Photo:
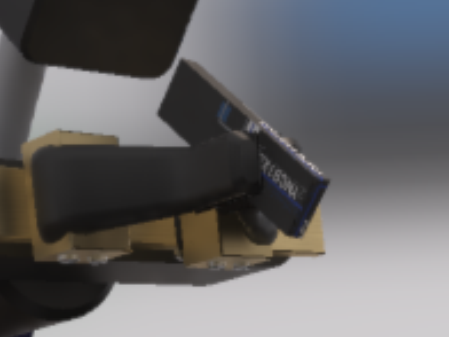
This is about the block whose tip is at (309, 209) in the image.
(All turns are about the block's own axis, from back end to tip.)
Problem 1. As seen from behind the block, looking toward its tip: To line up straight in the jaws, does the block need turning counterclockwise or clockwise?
clockwise

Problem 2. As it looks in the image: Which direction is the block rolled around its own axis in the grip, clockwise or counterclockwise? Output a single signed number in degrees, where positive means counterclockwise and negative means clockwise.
-6
